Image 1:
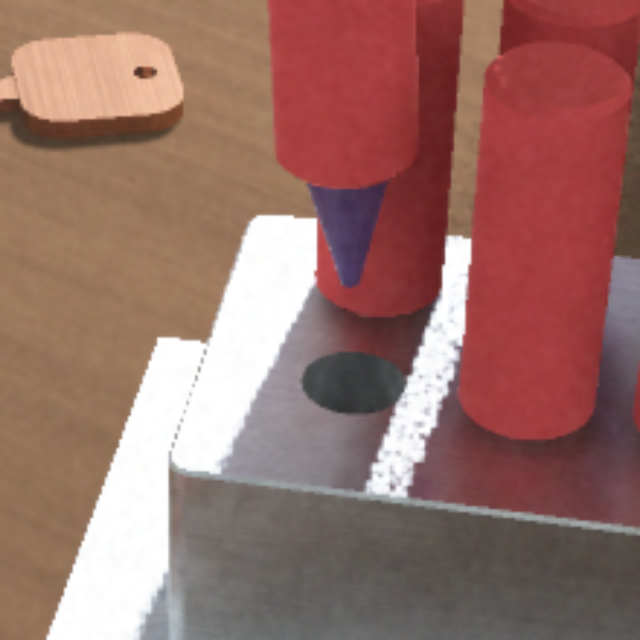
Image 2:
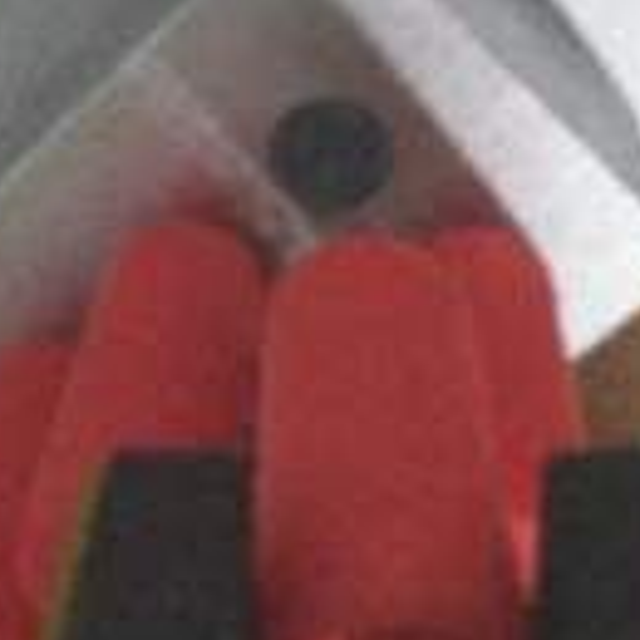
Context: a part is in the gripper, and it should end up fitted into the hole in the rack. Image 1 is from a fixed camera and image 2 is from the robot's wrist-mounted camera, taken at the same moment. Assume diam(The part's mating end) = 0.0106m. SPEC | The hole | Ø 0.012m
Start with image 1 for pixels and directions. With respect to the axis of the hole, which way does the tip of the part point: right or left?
right

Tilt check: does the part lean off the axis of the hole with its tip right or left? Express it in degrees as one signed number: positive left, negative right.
-4

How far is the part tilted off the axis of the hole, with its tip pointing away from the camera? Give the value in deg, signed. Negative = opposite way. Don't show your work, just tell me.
-1

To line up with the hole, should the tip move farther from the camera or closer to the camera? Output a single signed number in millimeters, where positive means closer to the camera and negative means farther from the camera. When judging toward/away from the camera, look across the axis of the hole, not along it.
2.9

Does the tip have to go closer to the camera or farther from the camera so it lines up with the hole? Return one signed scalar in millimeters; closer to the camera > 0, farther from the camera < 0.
2.9
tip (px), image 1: (350, 282)
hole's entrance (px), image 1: (353, 382)
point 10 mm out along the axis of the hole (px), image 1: (357, 312)
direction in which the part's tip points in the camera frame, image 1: [0.02, 0.83, 0.56]
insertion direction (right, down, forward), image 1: [-0.05, 0.82, 0.57]
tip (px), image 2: (358, 227)
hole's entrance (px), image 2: (330, 156)
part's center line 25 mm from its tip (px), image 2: (370, 377)
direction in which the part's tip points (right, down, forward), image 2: [-0.06, -0.38, 0.92]
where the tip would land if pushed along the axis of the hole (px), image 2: (360, 167)
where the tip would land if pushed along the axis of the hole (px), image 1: (346, 367)

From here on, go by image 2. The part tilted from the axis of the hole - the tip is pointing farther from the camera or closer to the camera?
farther
